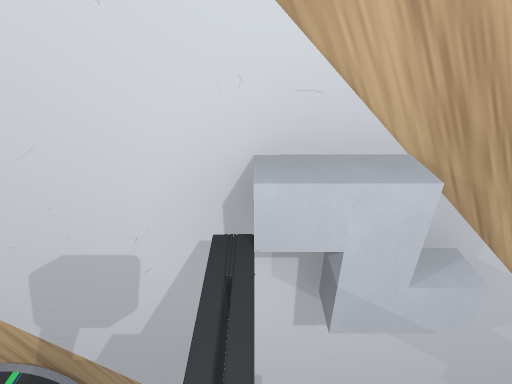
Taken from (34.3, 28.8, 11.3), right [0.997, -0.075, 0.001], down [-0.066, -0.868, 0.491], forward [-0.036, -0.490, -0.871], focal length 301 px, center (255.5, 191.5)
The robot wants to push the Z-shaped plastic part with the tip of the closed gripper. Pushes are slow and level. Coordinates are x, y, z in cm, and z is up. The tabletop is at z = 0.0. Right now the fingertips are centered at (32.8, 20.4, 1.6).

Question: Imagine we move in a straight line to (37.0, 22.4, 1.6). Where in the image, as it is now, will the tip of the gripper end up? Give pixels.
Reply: (339, 208)

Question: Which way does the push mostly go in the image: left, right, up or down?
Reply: right

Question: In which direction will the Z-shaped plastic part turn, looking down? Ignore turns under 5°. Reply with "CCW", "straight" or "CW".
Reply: CW

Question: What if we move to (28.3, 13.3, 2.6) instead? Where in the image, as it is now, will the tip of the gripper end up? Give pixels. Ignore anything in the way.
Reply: (162, 378)

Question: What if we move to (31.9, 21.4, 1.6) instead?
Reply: (208, 238)

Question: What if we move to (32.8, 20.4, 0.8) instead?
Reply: (235, 242)

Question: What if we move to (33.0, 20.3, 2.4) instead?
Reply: (238, 271)
